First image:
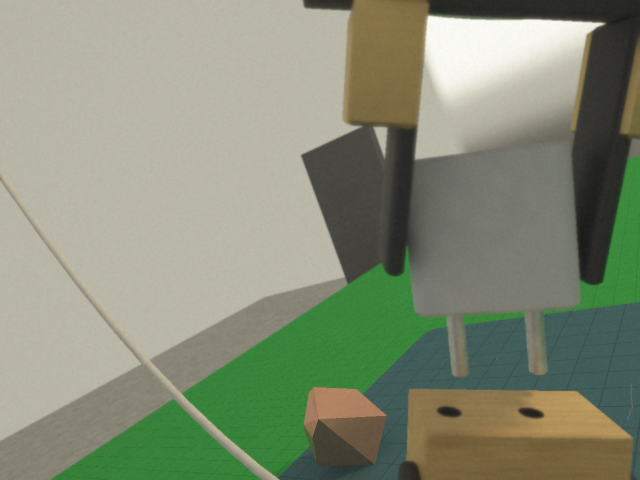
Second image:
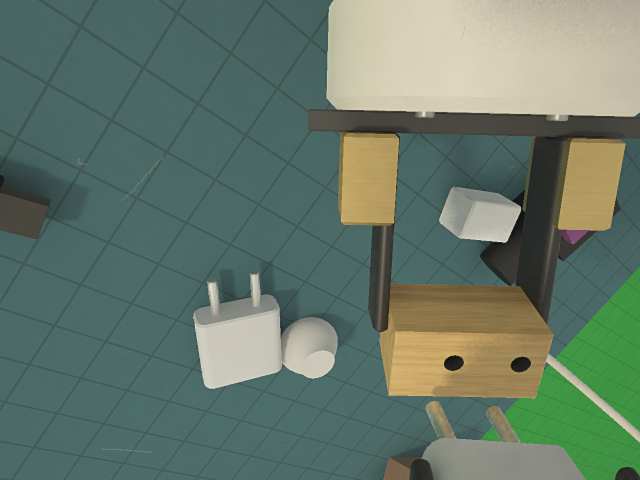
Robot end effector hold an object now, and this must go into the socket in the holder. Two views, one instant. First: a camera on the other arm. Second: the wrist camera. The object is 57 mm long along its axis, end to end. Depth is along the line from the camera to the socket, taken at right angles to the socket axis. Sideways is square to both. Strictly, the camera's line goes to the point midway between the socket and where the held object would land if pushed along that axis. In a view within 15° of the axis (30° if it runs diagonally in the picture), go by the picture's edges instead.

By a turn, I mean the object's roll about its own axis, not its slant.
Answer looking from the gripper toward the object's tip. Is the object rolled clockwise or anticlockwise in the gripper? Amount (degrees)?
Clockwise, 12°
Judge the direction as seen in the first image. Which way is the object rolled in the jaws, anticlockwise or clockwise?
Clockwise
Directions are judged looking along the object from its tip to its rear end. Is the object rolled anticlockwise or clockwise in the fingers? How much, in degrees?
Anticlockwise, 12°
